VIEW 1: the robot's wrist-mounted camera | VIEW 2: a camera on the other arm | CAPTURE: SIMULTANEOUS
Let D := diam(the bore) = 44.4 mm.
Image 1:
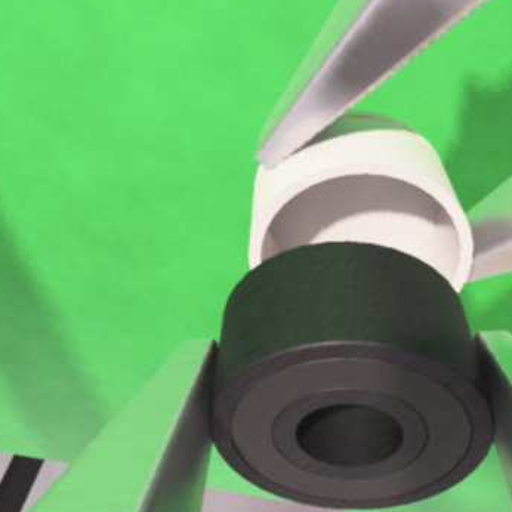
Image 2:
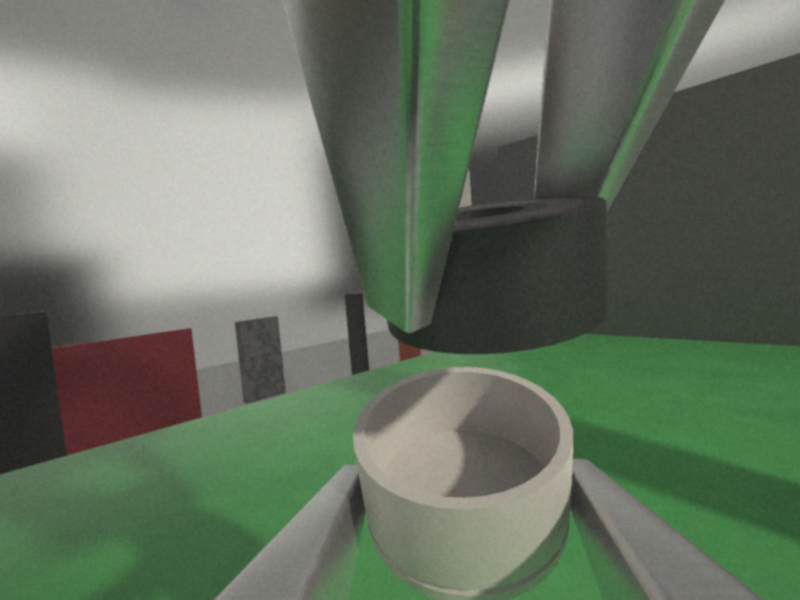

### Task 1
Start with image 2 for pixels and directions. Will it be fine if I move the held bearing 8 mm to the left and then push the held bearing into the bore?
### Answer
Not yet. Tilt the held bearing's back end 3.0 deg to the right and 5.0 deg toward the viewer, pivoting on its leading end. Then make that move, and slide it straight in.
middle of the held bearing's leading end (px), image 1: (341, 330)
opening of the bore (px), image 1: (359, 258)
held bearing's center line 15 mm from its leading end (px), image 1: (346, 406)
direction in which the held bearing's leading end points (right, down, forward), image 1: [0.07, -0.53, 0.85]
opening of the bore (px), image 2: (458, 421)
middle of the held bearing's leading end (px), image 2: (491, 310)
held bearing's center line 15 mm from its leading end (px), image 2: (484, 239)
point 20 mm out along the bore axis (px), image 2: (453, 345)
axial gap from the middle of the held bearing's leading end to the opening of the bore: 28 mm
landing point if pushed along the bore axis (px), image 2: (495, 420)
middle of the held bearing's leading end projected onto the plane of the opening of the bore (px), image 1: (331, 238)
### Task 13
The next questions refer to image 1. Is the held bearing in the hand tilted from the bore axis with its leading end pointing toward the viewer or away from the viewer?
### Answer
toward
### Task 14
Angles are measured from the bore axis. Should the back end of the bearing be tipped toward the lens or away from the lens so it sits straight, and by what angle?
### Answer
Toward the lens, 5.4°
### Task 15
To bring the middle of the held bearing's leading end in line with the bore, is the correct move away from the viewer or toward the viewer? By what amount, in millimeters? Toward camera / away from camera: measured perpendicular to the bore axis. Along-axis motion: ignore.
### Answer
6 mm away
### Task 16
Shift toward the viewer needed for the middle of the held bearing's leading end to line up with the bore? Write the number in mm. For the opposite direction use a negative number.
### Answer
-6
